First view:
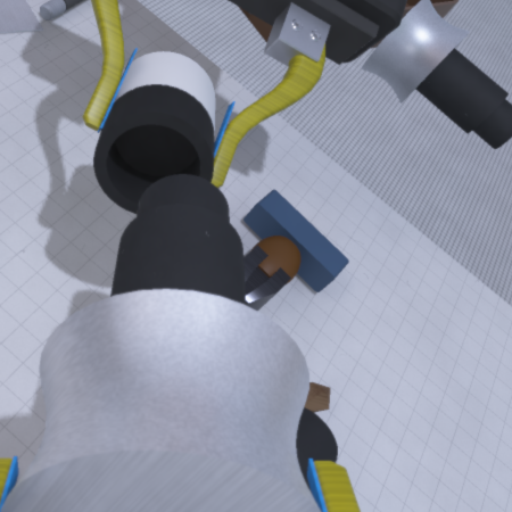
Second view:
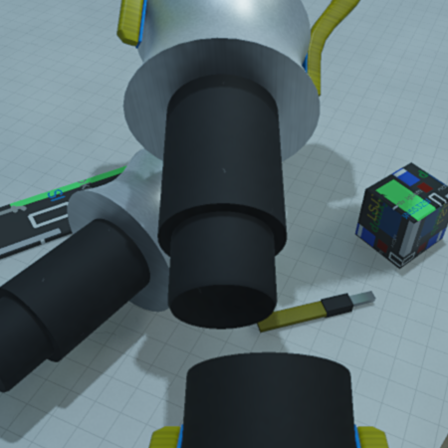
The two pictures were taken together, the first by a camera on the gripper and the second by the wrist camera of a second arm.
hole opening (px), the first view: (153, 167)
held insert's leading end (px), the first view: (183, 209)
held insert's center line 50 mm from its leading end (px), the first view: (175, 342)
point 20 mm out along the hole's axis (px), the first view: (147, 203)
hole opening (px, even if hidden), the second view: (268, 377)
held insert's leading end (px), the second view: (222, 308)
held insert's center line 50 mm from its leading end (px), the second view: (222, 147)
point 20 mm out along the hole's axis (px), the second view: (268, 294)
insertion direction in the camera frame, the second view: [0.00, 0.85, -0.52]
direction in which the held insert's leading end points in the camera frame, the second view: [0.04, 0.82, -0.56]
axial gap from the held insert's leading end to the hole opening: 16.1 mm
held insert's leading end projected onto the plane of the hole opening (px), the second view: (219, 376)
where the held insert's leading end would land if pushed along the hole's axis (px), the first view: (186, 180)

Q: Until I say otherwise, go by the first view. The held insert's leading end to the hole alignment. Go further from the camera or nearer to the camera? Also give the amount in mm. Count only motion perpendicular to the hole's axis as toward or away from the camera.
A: nearer, 3.3 mm

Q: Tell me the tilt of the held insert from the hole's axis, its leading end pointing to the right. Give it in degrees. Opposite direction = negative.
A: -1

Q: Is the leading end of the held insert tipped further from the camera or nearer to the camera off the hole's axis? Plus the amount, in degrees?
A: nearer, 4°

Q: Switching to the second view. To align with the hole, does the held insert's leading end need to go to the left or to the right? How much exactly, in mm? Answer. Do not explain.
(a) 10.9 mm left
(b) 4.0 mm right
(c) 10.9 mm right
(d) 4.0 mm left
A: c

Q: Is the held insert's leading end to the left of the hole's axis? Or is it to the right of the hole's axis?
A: left
